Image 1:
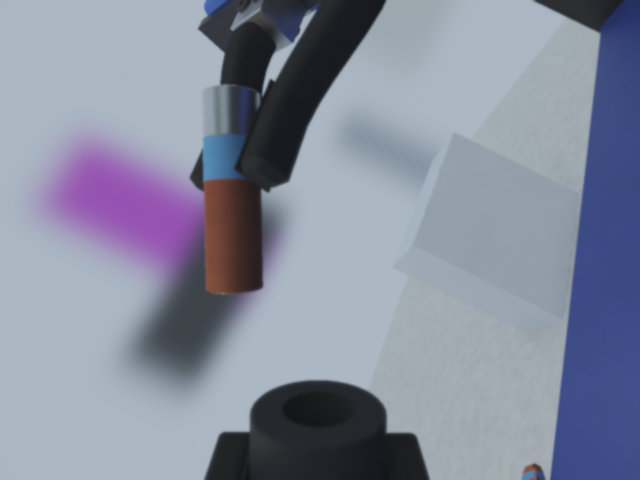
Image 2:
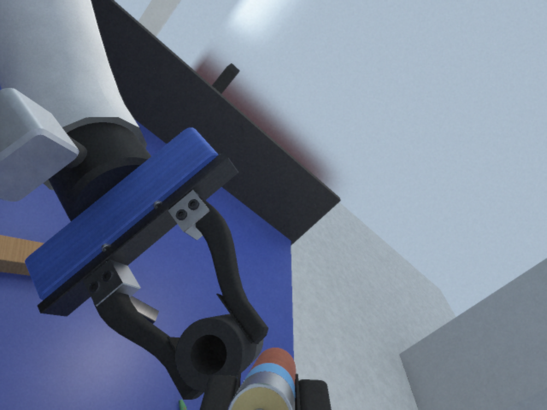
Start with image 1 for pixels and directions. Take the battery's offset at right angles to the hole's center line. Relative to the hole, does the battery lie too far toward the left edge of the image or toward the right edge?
It lies too far toward the left edge.

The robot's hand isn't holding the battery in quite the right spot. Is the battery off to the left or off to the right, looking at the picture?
It's off to the left.

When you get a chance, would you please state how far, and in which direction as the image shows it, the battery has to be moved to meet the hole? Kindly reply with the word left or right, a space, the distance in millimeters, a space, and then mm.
right 19.3 mm

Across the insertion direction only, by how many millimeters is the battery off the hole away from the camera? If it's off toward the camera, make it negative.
+23.0 mm

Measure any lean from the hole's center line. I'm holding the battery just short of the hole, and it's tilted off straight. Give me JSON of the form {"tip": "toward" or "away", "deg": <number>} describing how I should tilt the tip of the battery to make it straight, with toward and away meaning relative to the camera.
{"tip": "away", "deg": 3}

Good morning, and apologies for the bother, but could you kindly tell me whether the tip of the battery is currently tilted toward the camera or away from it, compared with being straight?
Toward

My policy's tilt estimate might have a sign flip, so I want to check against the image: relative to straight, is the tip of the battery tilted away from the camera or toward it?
The tip is tilted toward the camera.
